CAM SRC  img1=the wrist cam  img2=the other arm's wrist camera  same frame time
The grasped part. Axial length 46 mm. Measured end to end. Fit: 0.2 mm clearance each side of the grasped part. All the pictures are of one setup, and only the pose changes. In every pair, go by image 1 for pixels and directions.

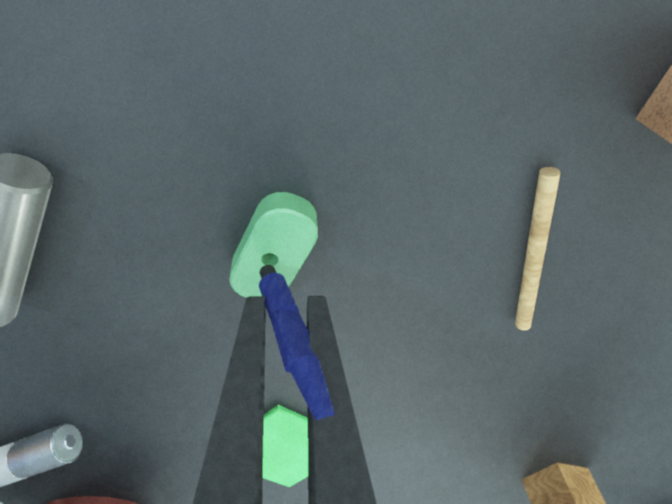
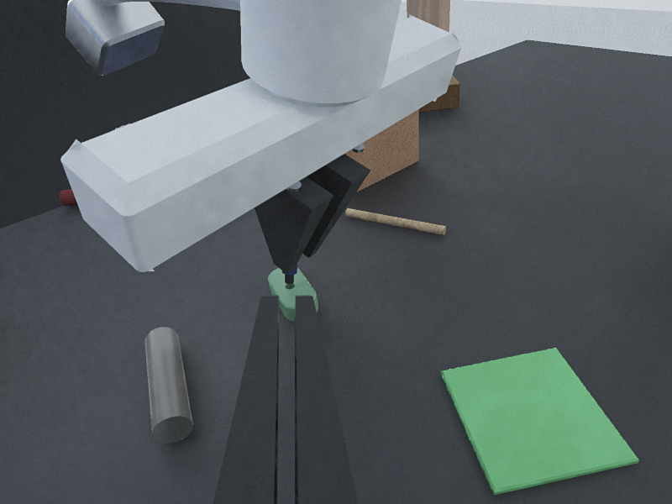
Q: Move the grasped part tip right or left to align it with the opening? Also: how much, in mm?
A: Right, 0.6 mm
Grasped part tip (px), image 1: (267,270)
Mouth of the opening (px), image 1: (269,260)

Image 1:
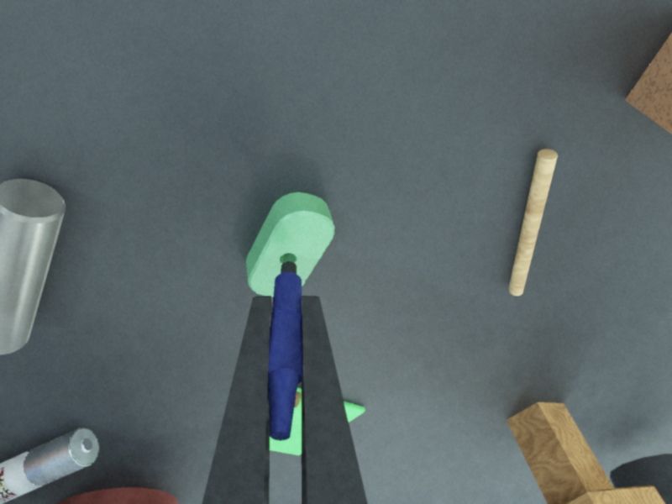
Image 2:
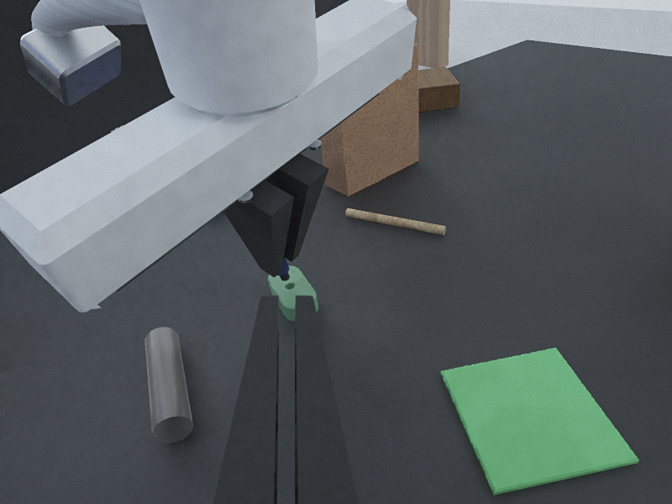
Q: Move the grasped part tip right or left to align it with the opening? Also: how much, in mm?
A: Right, 0.1 mm
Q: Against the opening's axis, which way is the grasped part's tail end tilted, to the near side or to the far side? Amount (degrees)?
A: Near side, 1°
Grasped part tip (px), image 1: (289,266)
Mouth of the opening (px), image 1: (288,259)

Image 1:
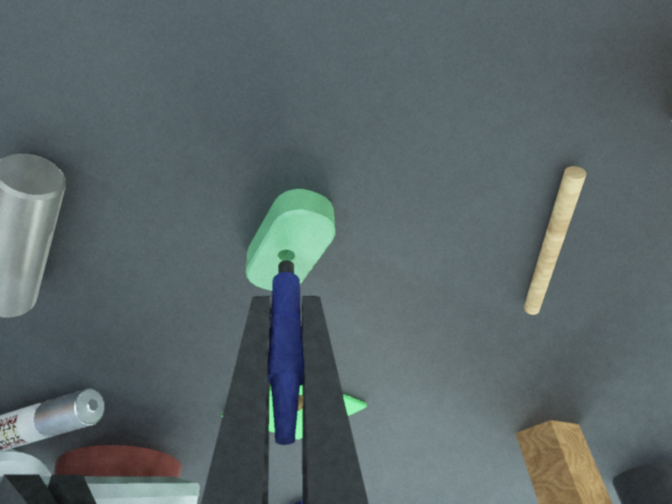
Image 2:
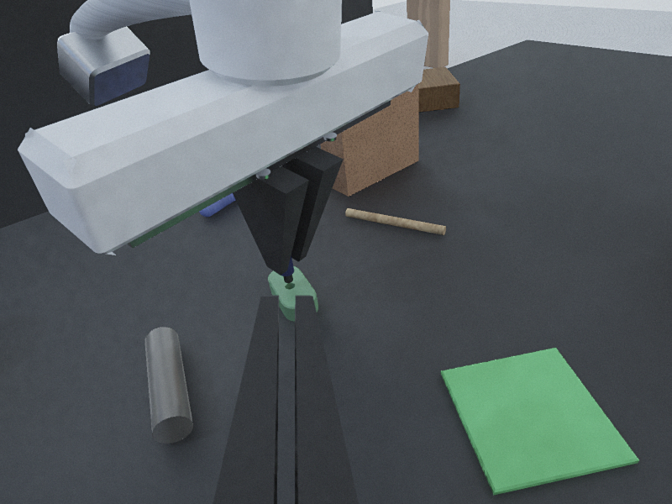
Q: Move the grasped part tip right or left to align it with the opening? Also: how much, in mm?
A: 0.0 mm
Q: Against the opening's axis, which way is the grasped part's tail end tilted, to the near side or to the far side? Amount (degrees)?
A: 0°
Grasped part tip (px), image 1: (286,265)
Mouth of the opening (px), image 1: (286,255)
